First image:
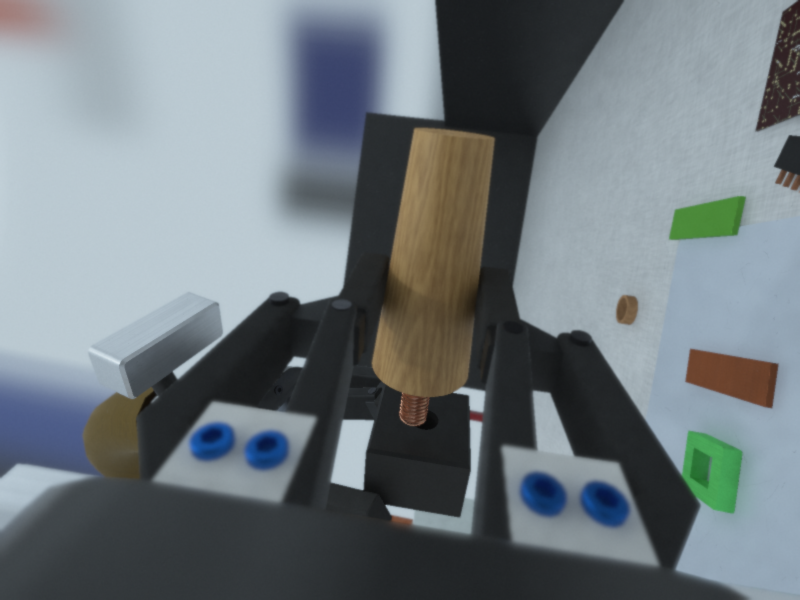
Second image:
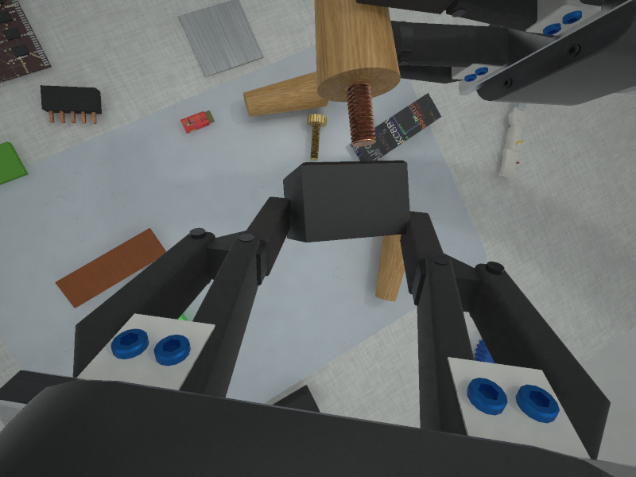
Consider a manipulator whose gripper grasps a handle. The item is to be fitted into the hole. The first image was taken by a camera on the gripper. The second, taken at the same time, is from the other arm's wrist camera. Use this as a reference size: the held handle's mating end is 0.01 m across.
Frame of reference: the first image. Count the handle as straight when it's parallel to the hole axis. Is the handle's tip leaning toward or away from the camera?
It's leaning toward the camera.
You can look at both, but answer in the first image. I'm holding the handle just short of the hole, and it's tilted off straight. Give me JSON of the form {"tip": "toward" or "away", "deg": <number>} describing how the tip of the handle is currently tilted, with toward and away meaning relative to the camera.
{"tip": "toward", "deg": 1.9}
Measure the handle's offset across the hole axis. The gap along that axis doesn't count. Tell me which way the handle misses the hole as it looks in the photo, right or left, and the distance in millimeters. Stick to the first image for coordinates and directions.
Left, 4.4 millimeters
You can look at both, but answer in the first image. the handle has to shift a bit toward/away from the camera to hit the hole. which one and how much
away, 9.6 mm
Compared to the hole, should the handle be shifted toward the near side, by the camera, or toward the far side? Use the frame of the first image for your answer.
Toward the far side, 9.6 mm.
